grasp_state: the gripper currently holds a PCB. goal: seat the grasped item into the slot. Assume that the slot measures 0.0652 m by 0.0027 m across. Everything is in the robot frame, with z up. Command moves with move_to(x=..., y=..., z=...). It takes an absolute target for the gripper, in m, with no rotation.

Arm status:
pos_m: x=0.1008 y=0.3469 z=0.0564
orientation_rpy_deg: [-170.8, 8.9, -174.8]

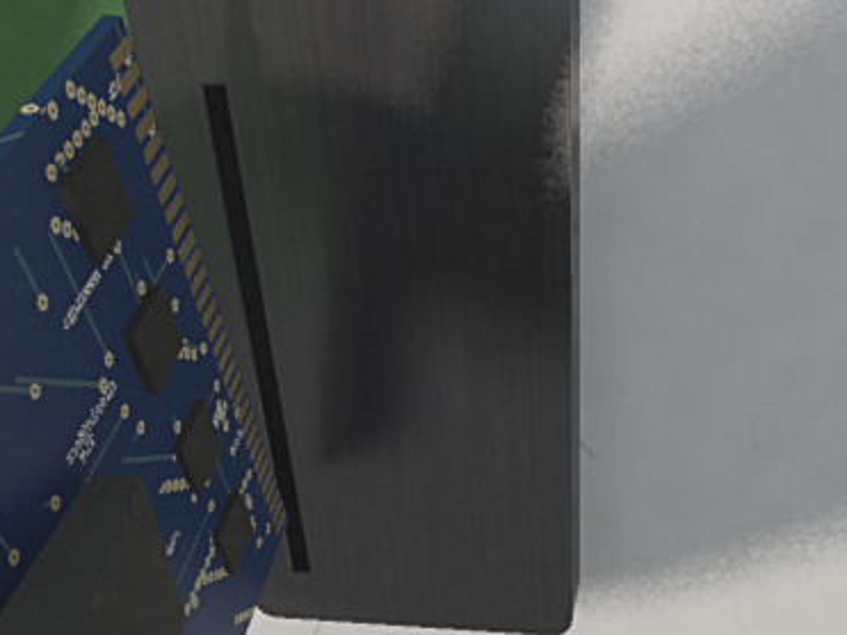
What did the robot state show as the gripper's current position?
x=0.1008 y=0.3469 z=0.0564

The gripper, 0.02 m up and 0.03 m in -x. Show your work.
Now at x=0.1008 y=0.3469 z=0.0564
Move by x=-0.0300 y=0.0000 z=0.0200
x: 0.1008 - 0.0300 = 0.0708
y: 0.3469 + 0.0000 = 0.3469
z: 0.0564 + 0.0200 = 0.0764
So: move_to(x=0.0708, y=0.3469, z=0.0764)
